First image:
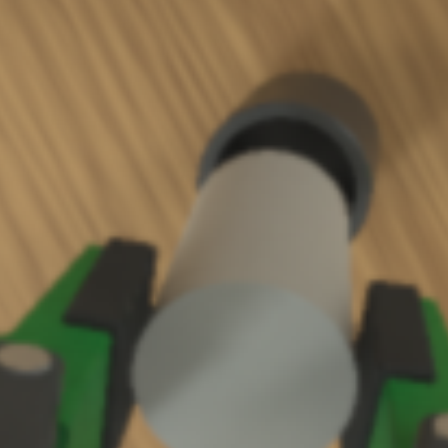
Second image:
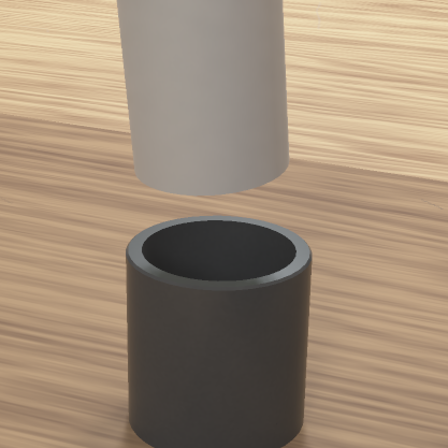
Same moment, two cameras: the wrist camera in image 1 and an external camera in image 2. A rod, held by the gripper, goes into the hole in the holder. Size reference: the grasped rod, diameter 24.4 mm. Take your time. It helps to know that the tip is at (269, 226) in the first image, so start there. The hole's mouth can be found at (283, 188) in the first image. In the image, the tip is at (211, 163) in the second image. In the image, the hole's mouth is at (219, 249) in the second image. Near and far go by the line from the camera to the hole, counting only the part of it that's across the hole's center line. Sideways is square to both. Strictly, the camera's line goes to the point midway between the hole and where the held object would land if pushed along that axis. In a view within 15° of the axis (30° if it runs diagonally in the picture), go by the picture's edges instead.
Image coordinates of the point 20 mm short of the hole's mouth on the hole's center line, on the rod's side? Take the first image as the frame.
(264, 224)
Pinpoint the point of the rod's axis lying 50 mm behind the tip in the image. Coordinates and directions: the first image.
(246, 368)
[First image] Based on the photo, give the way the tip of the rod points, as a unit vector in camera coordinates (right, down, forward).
[0.05, -0.25, 0.97]
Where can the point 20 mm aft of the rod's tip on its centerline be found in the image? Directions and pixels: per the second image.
(202, 39)
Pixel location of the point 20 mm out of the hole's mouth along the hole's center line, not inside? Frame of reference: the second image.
(221, 129)
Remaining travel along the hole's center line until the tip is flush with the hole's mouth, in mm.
13.7 mm
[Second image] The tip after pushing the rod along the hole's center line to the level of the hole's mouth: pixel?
(210, 244)
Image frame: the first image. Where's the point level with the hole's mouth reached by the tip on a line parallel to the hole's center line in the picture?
(282, 201)
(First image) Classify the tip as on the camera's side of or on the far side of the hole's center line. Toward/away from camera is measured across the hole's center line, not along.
far side
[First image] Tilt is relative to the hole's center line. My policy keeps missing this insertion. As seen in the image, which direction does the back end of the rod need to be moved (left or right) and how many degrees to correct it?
Left, 5 degrees
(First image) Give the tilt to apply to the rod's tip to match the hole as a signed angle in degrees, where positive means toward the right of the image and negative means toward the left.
+5°
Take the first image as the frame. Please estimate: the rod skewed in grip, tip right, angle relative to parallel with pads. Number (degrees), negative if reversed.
0
